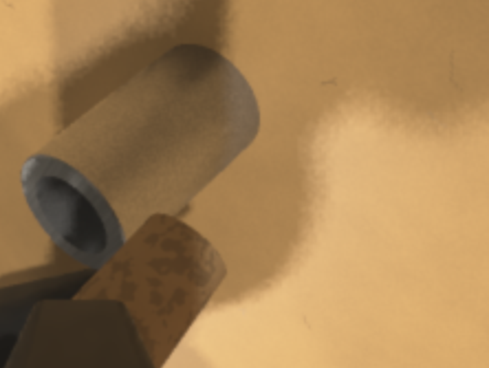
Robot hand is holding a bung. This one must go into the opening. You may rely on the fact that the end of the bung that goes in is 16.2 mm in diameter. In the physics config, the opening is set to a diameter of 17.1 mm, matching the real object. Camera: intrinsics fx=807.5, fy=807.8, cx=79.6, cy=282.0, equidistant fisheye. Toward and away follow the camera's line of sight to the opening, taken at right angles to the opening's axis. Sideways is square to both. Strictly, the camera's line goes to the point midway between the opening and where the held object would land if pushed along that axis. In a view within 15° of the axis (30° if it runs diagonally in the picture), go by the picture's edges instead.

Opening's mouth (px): (70, 215)
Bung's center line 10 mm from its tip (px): (146, 297)
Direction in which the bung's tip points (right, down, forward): [0.63, -0.74, 0.24]
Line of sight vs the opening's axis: 62°
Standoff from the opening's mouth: 3.5 mm
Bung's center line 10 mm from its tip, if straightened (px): (144, 289)
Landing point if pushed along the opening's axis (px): (201, 232)
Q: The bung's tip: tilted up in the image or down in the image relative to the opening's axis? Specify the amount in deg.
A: Up, 7°
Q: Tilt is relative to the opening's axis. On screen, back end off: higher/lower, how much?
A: Lower, 7°
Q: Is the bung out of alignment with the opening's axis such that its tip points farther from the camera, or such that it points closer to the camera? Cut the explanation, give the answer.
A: Closer
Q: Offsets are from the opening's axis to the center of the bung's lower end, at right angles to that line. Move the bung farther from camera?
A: Yes
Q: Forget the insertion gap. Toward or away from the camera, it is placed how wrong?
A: Too much toward the camera
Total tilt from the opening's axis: 13°
